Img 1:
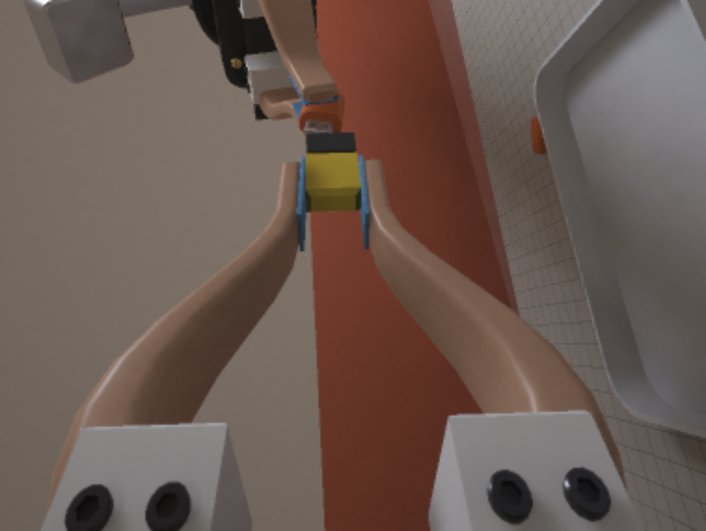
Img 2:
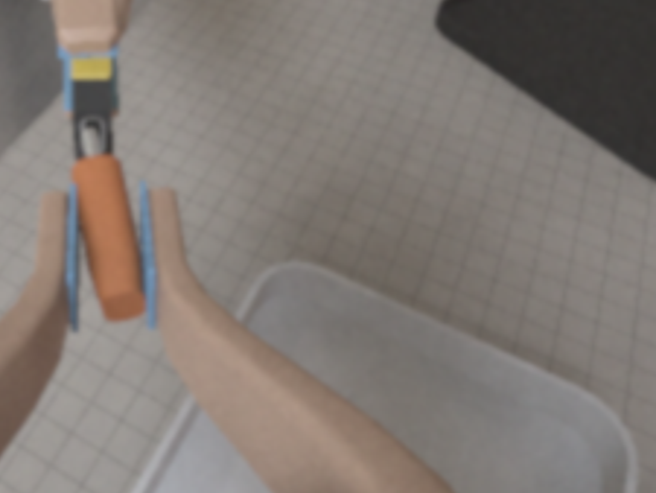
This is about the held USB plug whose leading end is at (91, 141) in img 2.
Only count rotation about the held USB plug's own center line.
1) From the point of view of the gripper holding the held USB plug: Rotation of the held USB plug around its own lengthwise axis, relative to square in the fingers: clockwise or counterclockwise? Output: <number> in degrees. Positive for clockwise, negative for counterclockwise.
-6
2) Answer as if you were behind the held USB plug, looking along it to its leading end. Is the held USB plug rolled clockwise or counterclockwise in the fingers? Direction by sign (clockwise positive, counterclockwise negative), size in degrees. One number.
-6
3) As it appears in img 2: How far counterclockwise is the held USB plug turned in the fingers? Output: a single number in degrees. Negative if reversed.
6
